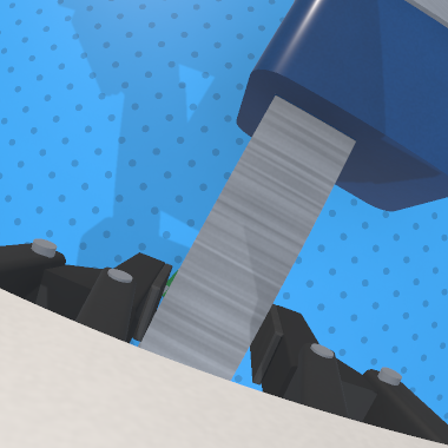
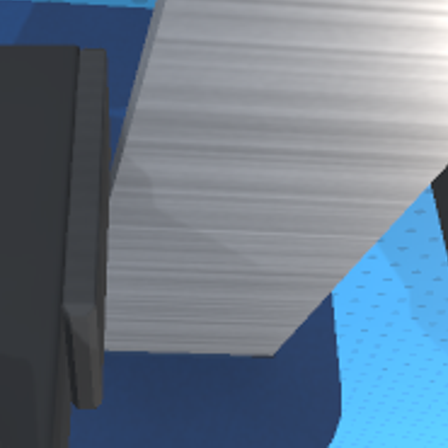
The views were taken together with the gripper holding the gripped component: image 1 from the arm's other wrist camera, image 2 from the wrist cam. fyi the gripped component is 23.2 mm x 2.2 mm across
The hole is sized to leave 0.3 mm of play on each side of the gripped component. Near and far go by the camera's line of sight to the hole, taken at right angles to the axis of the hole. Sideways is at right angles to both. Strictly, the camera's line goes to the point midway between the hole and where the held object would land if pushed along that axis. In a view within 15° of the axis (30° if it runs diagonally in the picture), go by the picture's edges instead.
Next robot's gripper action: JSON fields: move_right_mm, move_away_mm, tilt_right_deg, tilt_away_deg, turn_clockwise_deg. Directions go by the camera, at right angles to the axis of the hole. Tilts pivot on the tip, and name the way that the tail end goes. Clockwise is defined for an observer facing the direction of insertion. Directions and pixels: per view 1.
{"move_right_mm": 0.0, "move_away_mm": 0.1, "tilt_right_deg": 0, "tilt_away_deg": 0, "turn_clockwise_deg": 0}
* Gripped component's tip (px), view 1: (315, 118)
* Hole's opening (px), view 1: (315, 118)
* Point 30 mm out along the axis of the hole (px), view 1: (260, 222)
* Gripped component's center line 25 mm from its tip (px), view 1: (269, 204)
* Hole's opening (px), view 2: (170, 342)
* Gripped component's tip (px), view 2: (170, 342)
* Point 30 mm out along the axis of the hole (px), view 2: (217, 260)
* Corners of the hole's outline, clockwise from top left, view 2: (65, 325), (273, 331), (274, 359), (64, 352)
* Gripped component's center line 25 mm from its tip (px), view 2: (208, 276)
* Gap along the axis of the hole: 0.2 mm
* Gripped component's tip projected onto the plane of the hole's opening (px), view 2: (170, 342)
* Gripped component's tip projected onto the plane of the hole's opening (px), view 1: (315, 118)
